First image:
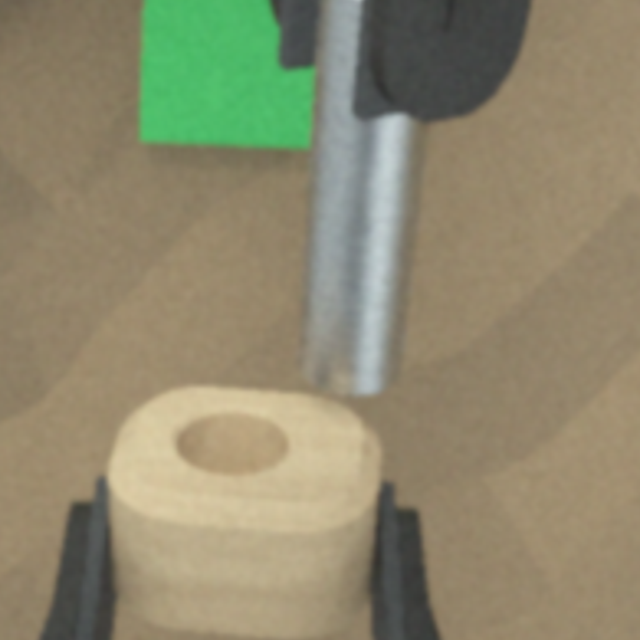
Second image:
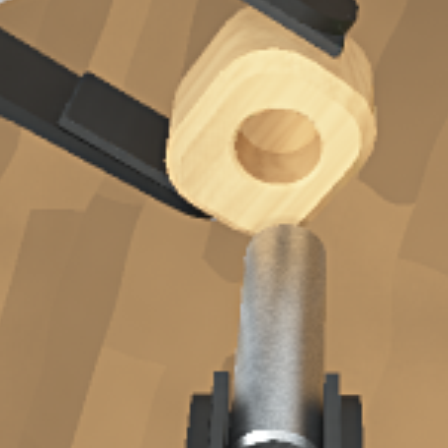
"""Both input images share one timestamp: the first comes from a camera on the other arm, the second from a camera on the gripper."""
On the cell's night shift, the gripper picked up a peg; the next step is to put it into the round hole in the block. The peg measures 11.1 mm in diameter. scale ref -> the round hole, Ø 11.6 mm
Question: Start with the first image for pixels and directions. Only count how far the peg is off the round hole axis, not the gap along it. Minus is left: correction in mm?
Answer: -11.7 mm
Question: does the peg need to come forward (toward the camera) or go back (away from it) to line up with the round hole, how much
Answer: forward, 8.9 mm
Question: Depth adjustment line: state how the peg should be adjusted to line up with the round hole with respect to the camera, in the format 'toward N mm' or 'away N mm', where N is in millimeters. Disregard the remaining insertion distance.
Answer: toward 8.9 mm
